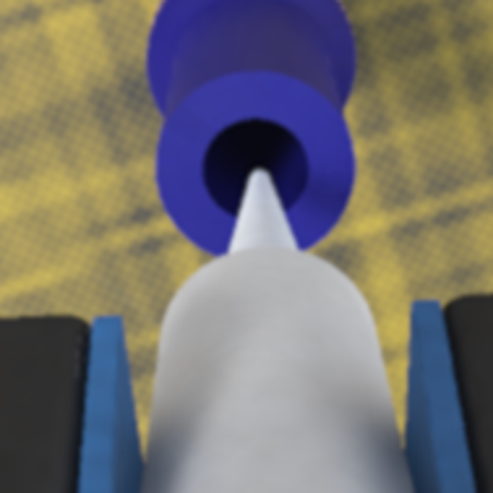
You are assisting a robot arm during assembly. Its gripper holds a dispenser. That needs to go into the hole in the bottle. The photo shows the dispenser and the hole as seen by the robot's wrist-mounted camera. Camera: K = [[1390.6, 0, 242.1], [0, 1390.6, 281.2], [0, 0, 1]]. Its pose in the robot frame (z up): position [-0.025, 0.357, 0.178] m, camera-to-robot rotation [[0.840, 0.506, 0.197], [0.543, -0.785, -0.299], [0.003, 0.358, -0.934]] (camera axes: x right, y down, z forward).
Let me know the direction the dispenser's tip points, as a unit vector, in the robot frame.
[0.00, 0.00, -1.00]
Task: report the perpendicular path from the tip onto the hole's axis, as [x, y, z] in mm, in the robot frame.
[-0.2, -0.1, 0.0]
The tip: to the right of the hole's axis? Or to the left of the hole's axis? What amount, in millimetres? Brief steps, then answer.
Tip at (259, 179), hole at (255, 170)
Gap along the axis ≈ 2.0 mm
Pushed straight in, it lands at (259, 170)
Its miss has a component of 3.8 px right
Scale that way ≈ 15.09 px/mm
Offset = 3.8 / 15.09 = 0.3 mm
=> right, 0.3 mm
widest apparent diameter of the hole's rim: 107 px
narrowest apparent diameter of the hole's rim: 102 px
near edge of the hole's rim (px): (253, 117)
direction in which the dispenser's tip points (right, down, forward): [0.00, -0.36, 0.93]
